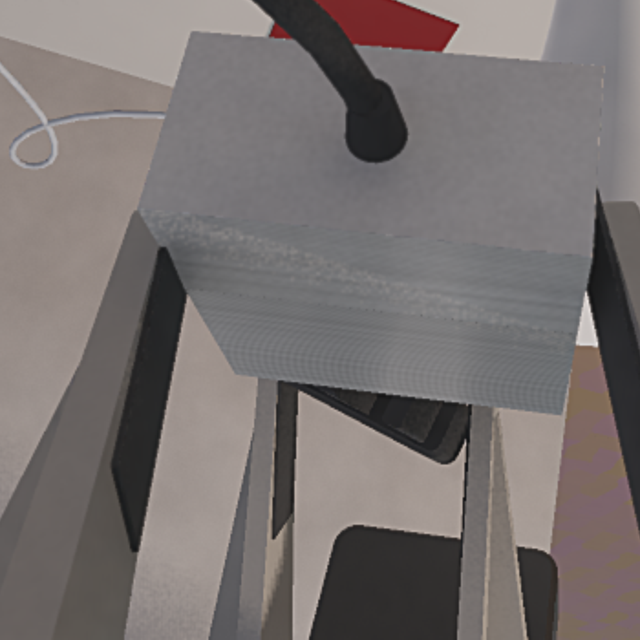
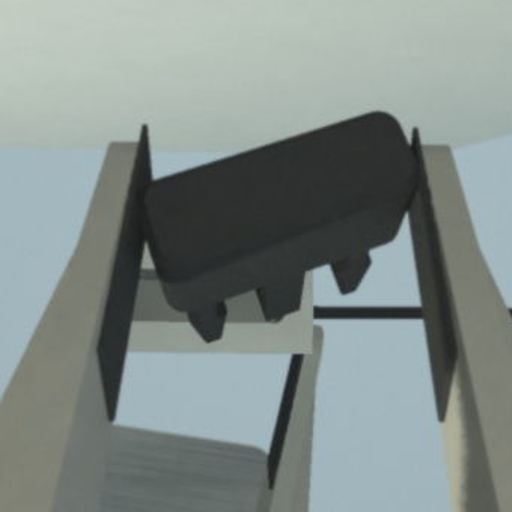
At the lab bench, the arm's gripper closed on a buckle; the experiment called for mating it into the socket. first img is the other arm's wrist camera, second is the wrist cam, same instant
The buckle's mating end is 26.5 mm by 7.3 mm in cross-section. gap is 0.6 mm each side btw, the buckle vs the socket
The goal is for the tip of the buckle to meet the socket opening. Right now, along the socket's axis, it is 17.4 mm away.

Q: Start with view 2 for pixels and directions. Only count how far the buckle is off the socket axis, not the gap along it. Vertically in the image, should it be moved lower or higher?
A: Higher
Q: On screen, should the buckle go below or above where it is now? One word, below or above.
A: above
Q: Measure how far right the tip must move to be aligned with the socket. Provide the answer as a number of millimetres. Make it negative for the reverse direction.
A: -11.1
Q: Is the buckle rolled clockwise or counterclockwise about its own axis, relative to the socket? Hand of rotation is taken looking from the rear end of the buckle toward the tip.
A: counterclockwise
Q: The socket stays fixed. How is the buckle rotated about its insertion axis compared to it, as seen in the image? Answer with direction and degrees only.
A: counterclockwise 19.8 degrees
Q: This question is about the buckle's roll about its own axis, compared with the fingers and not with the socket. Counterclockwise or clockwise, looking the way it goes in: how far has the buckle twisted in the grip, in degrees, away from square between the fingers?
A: counterclockwise, 19.8 degrees
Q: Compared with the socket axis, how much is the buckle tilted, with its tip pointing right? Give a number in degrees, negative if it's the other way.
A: 2.7
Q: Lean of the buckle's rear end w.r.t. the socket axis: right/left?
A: left
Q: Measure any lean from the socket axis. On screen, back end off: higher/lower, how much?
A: Higher, 11.4°
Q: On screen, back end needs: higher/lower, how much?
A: Lower, 11.4°
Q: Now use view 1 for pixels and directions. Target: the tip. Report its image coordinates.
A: (331, 362)
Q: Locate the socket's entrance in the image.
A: (407, 319)
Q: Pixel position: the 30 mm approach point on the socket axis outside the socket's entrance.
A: (420, 397)
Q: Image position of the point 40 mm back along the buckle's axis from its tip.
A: (380, 396)
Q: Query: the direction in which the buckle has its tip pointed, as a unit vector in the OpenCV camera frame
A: [-0.13, -0.36, -0.92]
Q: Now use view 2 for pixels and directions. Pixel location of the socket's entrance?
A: (202, 295)
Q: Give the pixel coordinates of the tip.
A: (274, 293)
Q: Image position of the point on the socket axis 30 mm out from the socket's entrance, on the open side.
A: (198, 282)
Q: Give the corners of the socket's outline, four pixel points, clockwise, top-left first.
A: (119, 267), (285, 271), (284, 323), (116, 321)
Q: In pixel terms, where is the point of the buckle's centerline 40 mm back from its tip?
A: (279, 198)
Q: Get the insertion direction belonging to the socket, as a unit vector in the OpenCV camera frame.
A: [-0.09, 0.30, 0.95]
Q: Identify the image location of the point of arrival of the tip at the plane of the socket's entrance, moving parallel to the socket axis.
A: (268, 300)
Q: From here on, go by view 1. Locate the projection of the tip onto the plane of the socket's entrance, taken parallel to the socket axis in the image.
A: (314, 313)
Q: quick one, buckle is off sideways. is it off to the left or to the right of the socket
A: to the left
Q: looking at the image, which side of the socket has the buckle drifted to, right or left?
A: left
